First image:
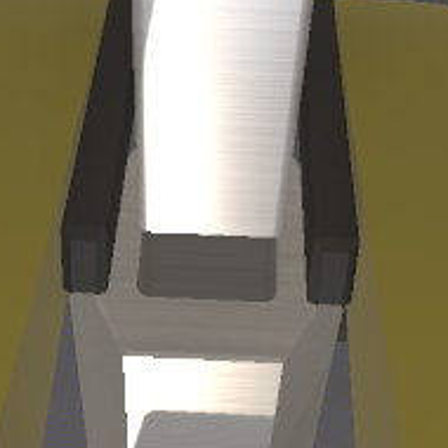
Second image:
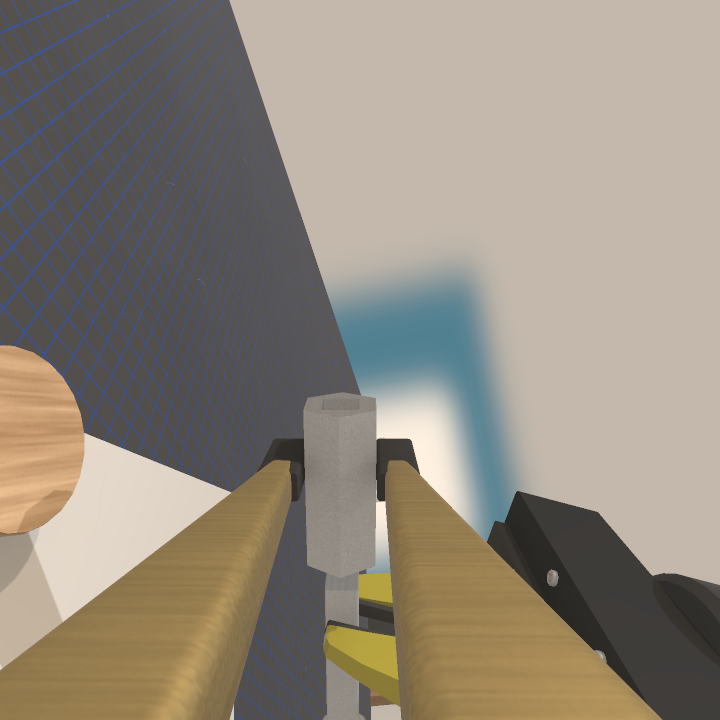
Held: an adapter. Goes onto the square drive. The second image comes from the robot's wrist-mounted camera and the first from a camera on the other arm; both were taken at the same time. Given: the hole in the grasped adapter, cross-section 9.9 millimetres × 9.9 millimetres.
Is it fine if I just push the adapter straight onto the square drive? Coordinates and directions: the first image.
Yes. It's lined up and straight, so guide it straight on.
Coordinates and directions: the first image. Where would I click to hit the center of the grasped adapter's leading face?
x=209, y=238
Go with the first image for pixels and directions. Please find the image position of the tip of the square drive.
x=213, y=174
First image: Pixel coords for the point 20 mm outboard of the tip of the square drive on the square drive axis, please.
x=206, y=319
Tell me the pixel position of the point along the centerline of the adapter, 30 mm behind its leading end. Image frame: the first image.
x=200, y=415
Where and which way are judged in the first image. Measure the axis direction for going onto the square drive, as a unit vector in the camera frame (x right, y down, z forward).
[0.04, -0.68, -0.73]
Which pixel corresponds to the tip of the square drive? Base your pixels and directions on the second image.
x=342, y=579
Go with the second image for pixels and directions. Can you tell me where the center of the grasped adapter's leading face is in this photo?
x=342, y=554
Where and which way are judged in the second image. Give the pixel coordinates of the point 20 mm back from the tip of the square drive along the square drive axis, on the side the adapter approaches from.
x=341, y=516
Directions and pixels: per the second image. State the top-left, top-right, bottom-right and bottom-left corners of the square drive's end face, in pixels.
x=327, y=569, x=358, y=569, x=358, y=590, x=324, y=590
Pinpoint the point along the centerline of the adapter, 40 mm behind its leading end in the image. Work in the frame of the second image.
x=341, y=422
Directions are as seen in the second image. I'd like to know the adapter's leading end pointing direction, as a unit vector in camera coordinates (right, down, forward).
[0.00, 0.97, 0.23]
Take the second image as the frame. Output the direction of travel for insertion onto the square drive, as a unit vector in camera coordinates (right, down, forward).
[0.00, 0.97, 0.23]
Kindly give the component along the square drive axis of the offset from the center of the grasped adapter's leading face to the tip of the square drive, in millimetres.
8.0 mm
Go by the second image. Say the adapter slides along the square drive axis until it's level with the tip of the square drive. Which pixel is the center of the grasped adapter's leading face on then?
x=342, y=579
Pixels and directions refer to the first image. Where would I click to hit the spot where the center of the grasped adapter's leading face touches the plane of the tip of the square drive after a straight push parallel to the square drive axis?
x=212, y=175
